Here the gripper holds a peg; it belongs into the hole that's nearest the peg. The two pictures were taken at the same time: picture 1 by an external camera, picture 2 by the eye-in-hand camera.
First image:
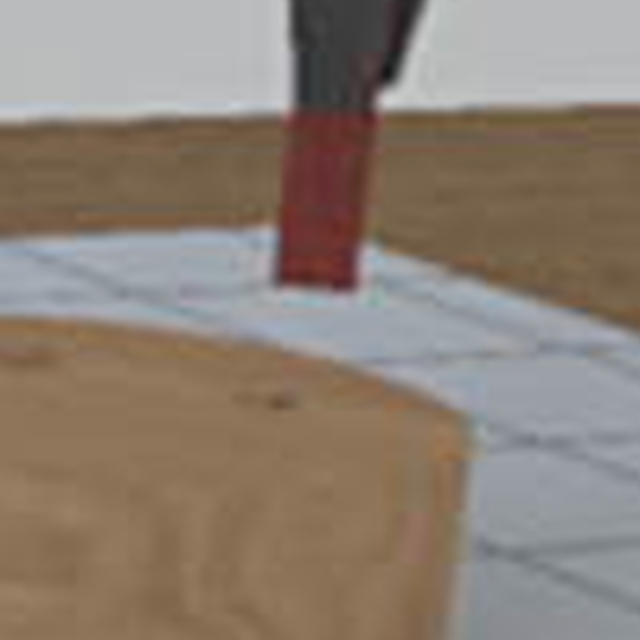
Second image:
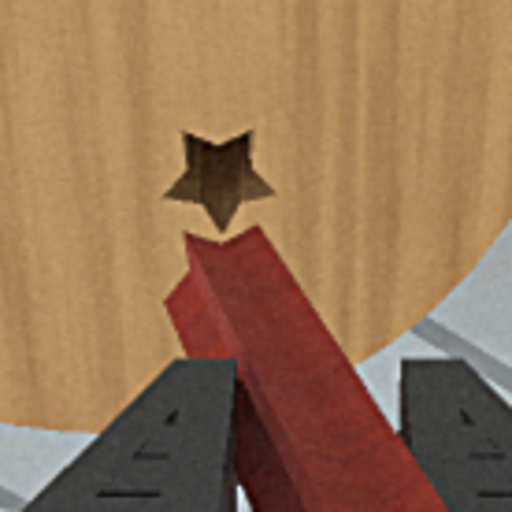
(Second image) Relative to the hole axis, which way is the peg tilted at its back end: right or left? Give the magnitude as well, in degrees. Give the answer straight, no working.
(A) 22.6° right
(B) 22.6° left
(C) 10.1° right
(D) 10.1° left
C
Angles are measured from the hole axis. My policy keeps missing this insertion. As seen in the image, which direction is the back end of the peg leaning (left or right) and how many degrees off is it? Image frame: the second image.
Right, 10.1 degrees
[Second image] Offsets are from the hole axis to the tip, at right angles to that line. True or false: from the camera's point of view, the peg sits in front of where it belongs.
False
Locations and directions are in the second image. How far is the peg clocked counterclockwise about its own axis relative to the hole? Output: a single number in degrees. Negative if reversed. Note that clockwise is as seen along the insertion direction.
-0.1
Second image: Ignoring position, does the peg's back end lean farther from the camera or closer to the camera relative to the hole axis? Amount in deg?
closer, 3.5°
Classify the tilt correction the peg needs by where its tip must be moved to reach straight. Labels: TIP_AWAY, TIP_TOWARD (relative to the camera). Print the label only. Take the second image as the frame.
TIP_TOWARD
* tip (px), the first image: (312, 290)
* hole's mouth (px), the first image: (270, 402)
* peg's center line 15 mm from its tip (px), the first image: (328, 149)
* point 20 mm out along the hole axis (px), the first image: (294, 220)
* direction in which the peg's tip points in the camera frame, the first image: [-0.10, 0.99, 0.12]
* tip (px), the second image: (222, 276)
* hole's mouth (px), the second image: (219, 177)
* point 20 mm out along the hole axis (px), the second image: (223, 282)
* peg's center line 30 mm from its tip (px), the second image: (324, 464)
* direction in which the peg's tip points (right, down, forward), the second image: [-0.25, -0.47, 0.85]
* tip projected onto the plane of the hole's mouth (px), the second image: (220, 211)
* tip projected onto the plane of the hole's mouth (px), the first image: (296, 407)
